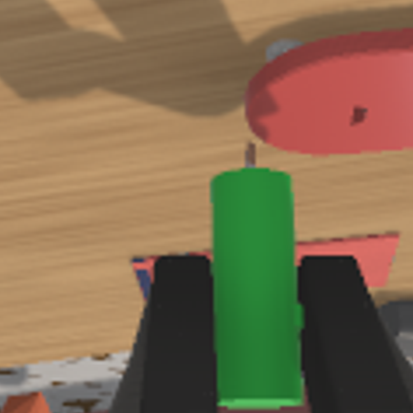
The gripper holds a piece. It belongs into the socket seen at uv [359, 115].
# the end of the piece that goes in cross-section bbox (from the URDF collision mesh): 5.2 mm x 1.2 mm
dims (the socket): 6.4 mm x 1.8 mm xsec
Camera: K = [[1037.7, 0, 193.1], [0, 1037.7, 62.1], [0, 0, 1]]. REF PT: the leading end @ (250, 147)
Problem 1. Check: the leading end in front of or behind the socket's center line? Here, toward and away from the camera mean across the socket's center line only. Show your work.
Leading end at (250, 147), socket at (359, 115)
Gap along the axis ≈ 0.5 mm
Pushed straight in, it lands at (250, 144)
Its miss has a component of 13.2 px away from the viewer
Scale that way ≈ 3.18 px/mm
Offset = 13.2 / 3.18 = 4.2 mm
Answer: behind

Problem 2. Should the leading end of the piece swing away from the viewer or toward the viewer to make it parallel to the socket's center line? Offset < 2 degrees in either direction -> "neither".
away

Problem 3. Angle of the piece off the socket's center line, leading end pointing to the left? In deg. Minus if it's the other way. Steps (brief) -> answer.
Leading end at (250, 147)
30 mm back along its center line: (257, 366)
If it were straight, that would be at (275, 360)
The difference has a component of 20.3 px to the left
At about 7.79 px/mm, that's 20.3 / 7.79 = 2.6 mm
Its rear end leans asin(2.6 / 30) = 5° that way, so its leading end points to the right
Answer: -5

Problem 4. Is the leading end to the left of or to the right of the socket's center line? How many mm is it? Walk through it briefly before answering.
Leading end at (250, 147), socket at (359, 115)
Gap along the axis ≈ 0.5 mm
Pushed straight in, it lands at (250, 144)
Its miss has a component of 112.0 px to the left
Scale that way ≈ 7.22 px/mm
Offset = 112.0 / 7.22 = 15.5 mm
Answer: 15.5 mm left
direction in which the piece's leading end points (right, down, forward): [-0.01, -0.92, 0.40]
